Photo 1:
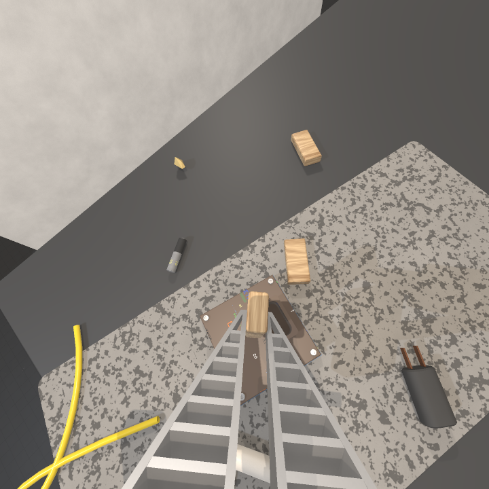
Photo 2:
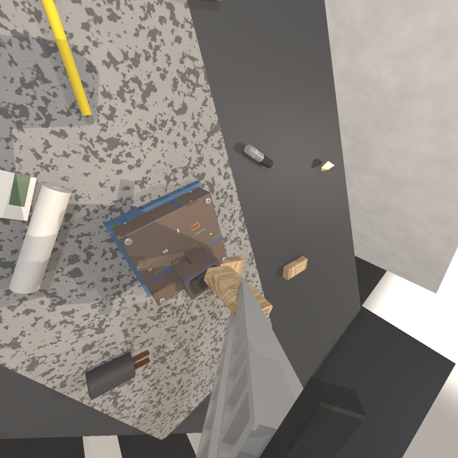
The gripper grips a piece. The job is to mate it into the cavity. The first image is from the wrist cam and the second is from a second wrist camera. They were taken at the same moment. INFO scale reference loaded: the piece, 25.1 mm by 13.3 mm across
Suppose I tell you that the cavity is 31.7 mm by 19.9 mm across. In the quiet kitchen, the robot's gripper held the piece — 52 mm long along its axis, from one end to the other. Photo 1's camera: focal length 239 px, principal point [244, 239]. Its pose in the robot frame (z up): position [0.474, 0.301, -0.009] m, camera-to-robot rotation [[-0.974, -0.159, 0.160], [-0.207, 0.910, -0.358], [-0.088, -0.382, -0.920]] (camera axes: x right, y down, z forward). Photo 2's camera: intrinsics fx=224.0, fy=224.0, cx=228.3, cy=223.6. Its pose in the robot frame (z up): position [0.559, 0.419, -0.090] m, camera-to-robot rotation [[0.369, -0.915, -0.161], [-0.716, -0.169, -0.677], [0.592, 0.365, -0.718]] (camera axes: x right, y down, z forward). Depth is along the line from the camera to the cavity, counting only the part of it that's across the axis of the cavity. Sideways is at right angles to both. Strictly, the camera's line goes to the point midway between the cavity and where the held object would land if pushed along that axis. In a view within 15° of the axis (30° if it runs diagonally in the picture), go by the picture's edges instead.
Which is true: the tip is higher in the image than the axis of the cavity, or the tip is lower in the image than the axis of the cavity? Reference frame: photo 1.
lower
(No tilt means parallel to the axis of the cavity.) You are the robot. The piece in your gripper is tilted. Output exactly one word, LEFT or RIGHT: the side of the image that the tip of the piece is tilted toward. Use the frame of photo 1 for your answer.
LEFT
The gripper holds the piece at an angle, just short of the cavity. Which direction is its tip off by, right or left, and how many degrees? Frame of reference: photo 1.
Left, 5 degrees
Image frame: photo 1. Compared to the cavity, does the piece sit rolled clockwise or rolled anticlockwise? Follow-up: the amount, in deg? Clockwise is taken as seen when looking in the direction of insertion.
clockwise, 33°
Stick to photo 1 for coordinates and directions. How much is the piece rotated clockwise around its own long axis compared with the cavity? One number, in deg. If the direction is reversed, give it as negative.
33
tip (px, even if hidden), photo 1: [254, 321]
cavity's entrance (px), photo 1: [274, 320]
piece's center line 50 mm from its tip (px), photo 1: [257, 312]
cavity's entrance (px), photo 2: [205, 279]
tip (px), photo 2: [216, 272]
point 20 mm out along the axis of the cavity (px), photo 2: [217, 292]
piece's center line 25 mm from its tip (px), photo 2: [235, 291]
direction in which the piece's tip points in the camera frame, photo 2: [-0.61, -0.45, 0.66]
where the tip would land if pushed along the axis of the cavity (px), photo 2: [207, 263]
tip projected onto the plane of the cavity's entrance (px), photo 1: [255, 322]
